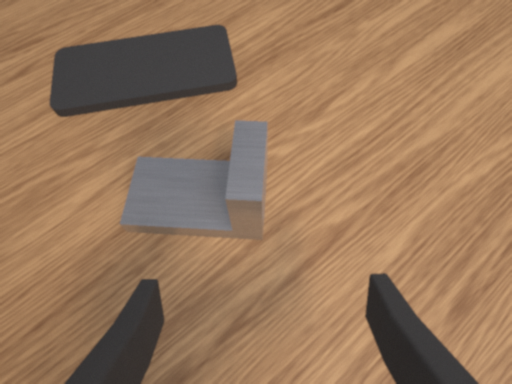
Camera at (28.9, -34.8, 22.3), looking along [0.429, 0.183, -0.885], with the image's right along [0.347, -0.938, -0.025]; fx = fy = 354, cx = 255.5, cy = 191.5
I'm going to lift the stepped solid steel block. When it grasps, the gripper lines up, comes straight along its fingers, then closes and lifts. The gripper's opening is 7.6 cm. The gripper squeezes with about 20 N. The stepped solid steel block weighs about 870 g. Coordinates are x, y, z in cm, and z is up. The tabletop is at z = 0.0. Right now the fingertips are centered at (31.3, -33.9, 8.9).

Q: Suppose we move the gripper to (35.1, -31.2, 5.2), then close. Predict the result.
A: The fingers miss it, and close on air.
